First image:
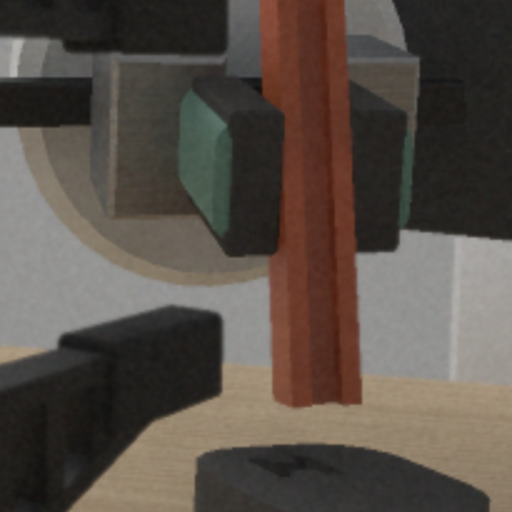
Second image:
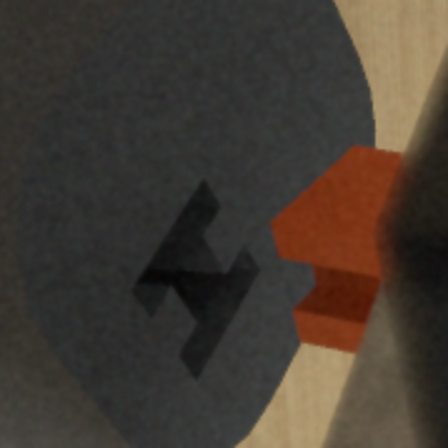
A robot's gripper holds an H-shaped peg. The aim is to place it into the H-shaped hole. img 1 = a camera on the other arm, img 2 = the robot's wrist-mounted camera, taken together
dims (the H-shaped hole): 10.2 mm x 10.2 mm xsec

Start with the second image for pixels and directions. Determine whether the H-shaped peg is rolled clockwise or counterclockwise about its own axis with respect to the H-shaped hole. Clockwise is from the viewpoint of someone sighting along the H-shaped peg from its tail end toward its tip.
clockwise
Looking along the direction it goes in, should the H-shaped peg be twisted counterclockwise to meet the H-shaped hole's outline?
Yes.
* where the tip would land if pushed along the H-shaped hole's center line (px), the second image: (211, 234)
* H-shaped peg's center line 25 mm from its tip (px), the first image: (309, 223)
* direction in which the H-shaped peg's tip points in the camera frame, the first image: [0.03, 0.99, -0.15]
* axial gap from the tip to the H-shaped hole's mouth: 9.4 mm
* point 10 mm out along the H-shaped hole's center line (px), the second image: (326, 288)
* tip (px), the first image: (316, 402)
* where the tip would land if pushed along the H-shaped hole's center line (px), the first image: (313, 470)
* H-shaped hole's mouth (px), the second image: (200, 279)
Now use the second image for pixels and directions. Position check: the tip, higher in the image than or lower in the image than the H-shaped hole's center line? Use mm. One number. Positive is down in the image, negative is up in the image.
-3.2
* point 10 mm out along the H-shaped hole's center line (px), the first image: (297, 394)
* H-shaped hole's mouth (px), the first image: (293, 465)
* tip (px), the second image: (328, 242)
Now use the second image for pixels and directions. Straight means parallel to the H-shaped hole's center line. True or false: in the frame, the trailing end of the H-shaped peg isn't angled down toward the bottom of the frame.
False
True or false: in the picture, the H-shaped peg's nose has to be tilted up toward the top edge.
False
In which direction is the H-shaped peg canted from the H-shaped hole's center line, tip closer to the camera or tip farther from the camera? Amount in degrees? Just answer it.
2° farther
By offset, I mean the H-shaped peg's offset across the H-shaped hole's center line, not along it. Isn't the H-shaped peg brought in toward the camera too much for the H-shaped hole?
No
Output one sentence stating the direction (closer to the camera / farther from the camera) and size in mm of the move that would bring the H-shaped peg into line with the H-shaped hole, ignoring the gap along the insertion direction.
Move it 0.7 mm closer to the camera.
